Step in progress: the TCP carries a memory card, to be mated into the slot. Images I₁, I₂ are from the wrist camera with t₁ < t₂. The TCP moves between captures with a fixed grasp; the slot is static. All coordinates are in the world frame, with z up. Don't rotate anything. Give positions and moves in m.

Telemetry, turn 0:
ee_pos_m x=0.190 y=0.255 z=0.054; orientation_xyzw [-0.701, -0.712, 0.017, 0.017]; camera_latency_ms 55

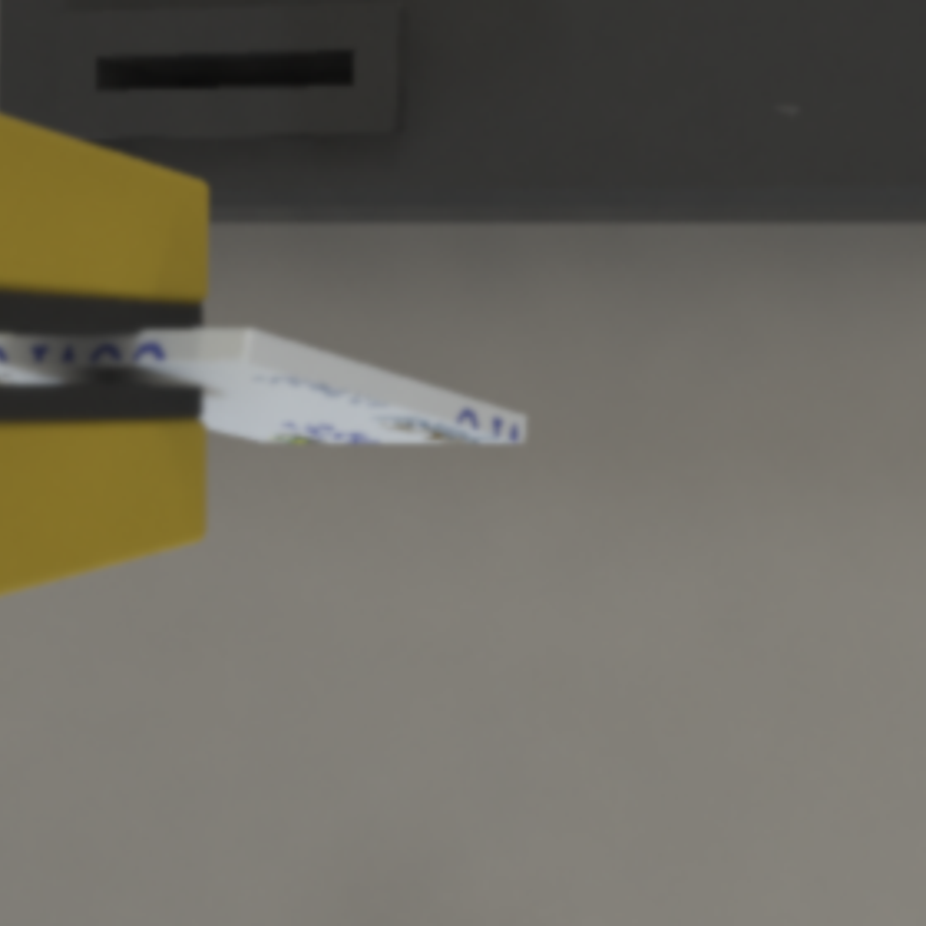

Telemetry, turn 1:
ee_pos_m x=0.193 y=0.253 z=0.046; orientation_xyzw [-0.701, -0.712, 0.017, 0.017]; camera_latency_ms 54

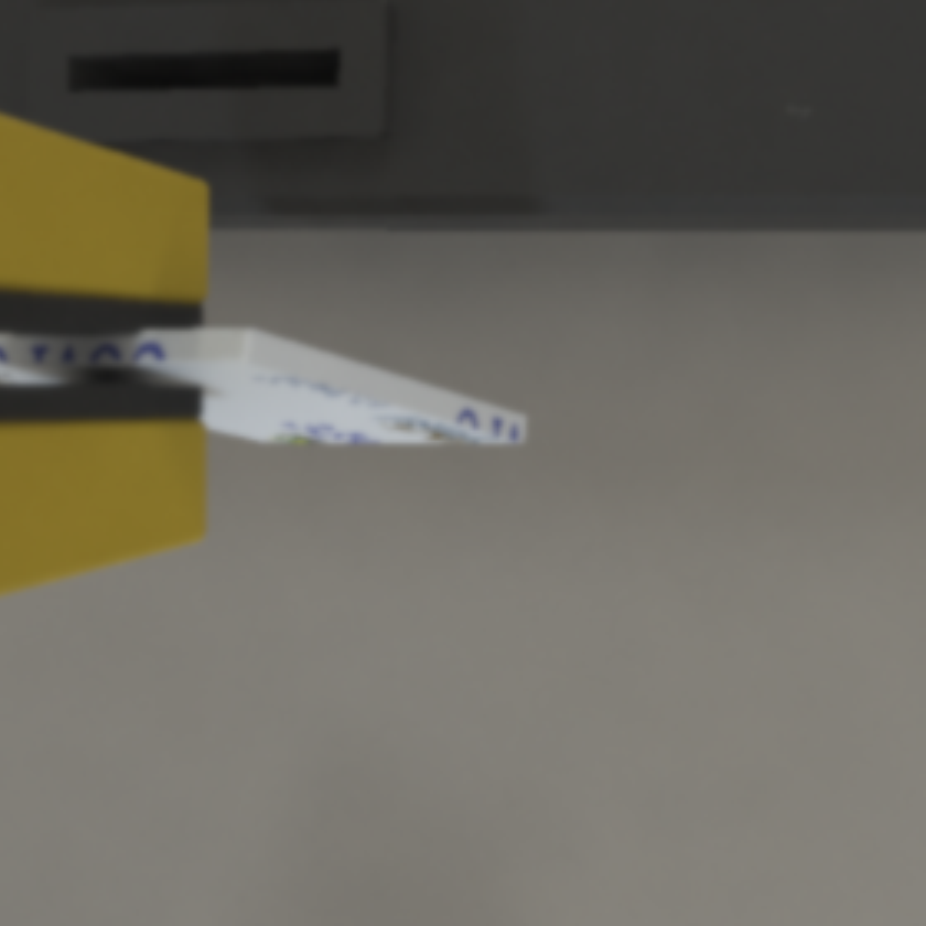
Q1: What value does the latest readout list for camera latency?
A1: 54 ms
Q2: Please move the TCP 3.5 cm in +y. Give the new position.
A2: x=0.193 y=0.288 z=0.046
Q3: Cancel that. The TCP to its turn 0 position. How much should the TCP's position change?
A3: x=-0.003 y=0.002 z=0.008
